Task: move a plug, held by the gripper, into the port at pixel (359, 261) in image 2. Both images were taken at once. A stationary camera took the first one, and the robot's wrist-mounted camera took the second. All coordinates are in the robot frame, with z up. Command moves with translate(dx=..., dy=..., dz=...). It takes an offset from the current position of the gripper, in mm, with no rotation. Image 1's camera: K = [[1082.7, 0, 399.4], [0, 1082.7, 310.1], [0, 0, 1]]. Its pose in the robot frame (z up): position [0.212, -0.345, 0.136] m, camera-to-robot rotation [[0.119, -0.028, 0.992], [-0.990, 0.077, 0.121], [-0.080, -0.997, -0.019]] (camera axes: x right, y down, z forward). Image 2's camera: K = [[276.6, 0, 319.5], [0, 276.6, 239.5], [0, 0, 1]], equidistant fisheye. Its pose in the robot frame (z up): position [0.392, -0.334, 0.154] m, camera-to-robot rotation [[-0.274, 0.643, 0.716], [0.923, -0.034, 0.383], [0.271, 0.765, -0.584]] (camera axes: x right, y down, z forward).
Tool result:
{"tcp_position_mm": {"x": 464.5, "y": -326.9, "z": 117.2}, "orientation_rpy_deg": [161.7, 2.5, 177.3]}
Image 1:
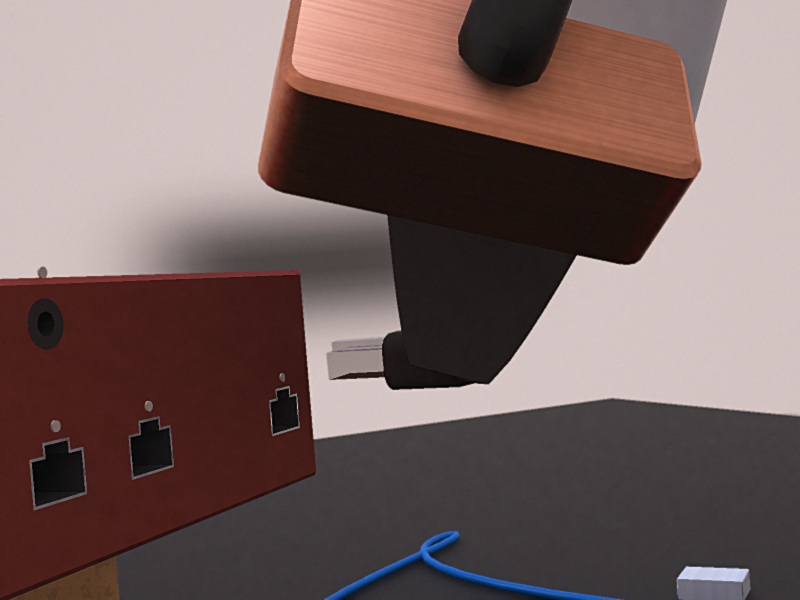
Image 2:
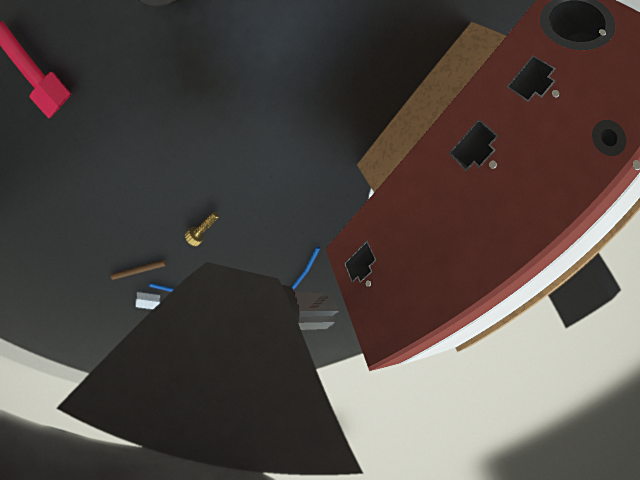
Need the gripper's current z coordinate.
117.2
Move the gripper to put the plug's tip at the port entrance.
translate(dx=-12.9, dy=11.1, dz=-10.2)
